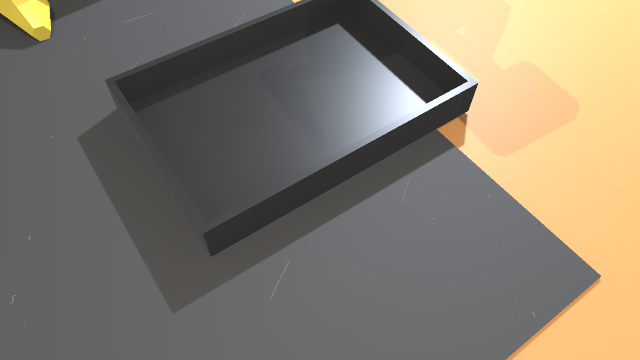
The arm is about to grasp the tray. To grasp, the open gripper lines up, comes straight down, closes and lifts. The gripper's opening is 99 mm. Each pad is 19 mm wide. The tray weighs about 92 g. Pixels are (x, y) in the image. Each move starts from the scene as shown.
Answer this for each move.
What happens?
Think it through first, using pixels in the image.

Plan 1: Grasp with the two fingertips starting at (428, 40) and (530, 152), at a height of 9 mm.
Way in: clear.
The fingers overlap it by 13 mm from their tips.
They only catch its edge, so the first finger pushes it aside.
Answer: A finger catches its edge, and pushes it aside.

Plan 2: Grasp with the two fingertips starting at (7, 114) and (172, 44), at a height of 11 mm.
Way in: clear.
Between the pads: nothing. They close 9 mm to the side of it.
Answer: The fingers miss it, and close on air.
